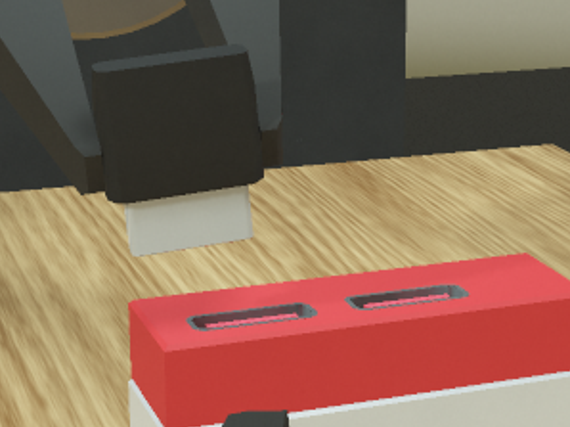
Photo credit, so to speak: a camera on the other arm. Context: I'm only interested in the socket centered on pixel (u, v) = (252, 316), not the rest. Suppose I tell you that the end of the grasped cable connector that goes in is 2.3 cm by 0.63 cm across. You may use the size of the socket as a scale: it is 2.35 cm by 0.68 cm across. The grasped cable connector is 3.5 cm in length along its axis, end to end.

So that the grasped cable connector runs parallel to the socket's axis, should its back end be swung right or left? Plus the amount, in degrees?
5.0 deg right

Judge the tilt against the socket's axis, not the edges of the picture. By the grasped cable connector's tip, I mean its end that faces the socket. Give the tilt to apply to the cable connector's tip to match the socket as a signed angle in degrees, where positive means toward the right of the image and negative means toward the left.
-5.0°

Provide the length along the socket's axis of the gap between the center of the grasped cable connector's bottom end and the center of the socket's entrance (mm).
17.5

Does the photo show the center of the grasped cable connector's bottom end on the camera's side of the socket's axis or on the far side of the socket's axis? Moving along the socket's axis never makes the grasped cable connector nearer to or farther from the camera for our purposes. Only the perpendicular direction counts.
camera's side

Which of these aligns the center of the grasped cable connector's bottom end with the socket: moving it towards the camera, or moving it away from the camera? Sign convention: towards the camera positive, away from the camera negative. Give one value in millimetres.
-6.8

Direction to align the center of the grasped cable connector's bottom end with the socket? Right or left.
right

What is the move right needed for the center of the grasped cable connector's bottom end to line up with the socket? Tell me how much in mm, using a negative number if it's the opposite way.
11.3

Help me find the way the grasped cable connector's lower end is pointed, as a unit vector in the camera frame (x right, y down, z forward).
[0.08, 0.94, 0.34]

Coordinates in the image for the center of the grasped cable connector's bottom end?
[191, 243]

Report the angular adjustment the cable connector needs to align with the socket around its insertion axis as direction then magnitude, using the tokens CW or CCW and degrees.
CCW 6.3

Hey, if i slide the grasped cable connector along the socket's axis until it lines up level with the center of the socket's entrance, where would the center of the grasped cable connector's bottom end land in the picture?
[193, 330]

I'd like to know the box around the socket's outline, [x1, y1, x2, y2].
[191, 305, 312, 328]

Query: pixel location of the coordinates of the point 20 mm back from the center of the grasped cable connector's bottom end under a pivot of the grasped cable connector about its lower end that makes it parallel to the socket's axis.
[189, 139]

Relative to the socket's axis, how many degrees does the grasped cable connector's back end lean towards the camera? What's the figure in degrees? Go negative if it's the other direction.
1.8

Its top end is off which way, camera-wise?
Toward the camera.

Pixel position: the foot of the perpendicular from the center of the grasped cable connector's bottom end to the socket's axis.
[251, 231]
